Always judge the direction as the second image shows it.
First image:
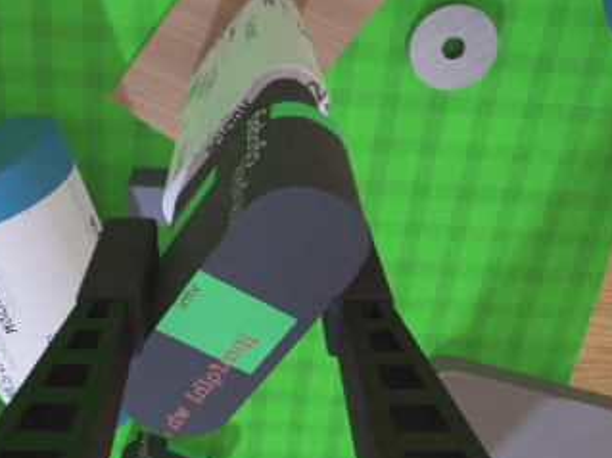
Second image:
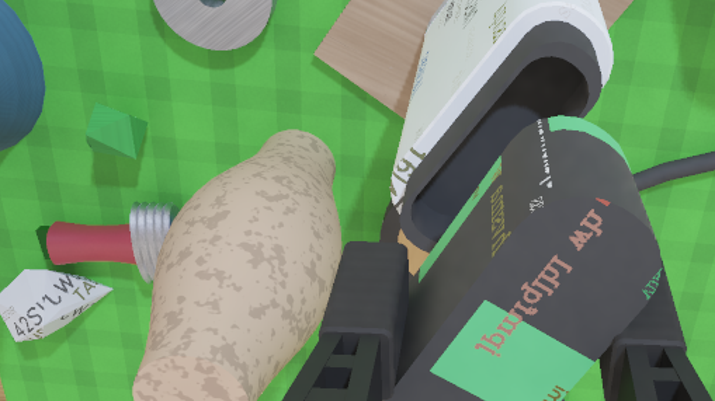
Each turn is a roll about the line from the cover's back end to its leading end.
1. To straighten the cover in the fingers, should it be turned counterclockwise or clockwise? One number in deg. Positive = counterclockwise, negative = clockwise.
31
